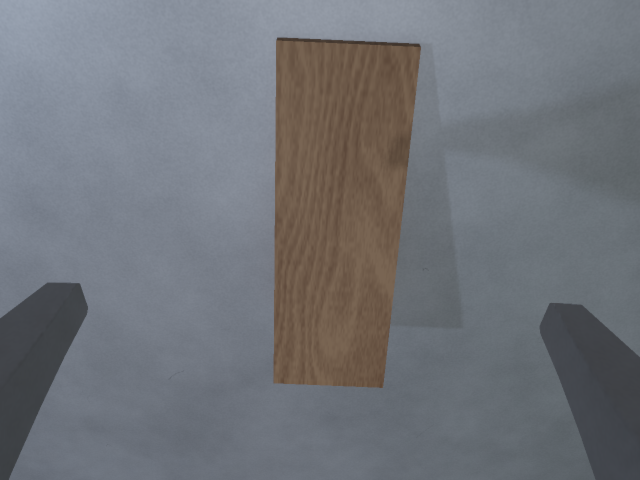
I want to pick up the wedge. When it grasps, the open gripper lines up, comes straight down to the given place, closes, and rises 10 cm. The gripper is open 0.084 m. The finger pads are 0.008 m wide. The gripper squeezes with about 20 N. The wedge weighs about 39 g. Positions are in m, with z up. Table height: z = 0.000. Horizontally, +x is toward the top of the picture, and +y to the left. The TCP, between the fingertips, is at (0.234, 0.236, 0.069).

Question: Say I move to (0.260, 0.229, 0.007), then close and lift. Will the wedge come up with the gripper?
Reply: No

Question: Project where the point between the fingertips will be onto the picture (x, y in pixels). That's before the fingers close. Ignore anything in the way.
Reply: (351, 57)

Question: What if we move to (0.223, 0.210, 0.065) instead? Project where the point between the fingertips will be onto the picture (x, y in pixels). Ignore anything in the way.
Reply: (444, 330)

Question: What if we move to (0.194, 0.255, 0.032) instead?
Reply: (256, 312)

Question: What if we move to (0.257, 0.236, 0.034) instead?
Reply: (319, 107)

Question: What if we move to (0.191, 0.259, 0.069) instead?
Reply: (218, 434)
